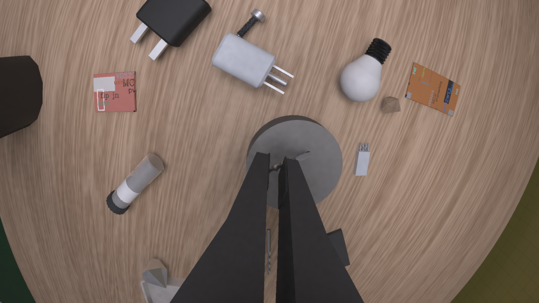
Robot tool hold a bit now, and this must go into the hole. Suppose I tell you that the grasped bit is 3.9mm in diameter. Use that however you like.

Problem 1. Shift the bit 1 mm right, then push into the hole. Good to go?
Not yet. That move goes the wrong way. Swing the bit's back end 33° right and 9° down in the image, pivoting on its leading end. Move the bit 1 mm left. Then push it straight in.

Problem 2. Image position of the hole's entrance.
(308, 154)

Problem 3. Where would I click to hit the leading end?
(309, 154)

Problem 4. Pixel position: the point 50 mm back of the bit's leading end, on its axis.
(279, 166)

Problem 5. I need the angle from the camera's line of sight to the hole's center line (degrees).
23°

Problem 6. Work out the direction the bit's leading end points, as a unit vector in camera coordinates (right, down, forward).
[0.49, -0.13, 0.86]

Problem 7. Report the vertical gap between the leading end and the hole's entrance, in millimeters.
1 mm

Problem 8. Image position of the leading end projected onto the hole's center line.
(308, 154)

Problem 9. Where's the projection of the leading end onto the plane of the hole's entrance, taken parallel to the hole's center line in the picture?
(309, 153)
